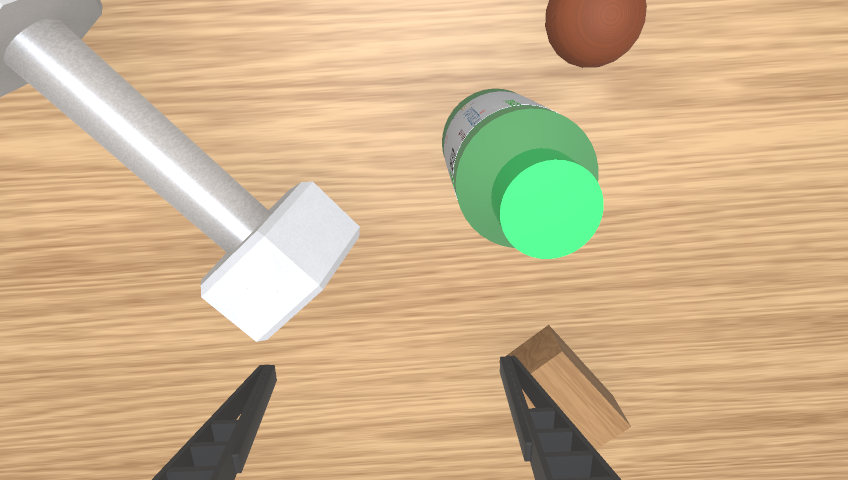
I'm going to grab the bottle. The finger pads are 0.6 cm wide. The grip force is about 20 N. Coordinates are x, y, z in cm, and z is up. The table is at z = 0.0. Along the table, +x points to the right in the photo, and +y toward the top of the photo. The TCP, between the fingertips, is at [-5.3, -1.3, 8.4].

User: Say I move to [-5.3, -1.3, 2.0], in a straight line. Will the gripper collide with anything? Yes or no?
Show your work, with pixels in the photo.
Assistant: Path of the gripper's tip: [388, 368] to [393, 284]
Height above the table: 8.4 cm to 2.0 cm
After 2.5 cm, a finger hits the dumbbell at [277, 326].
Answer: Yes
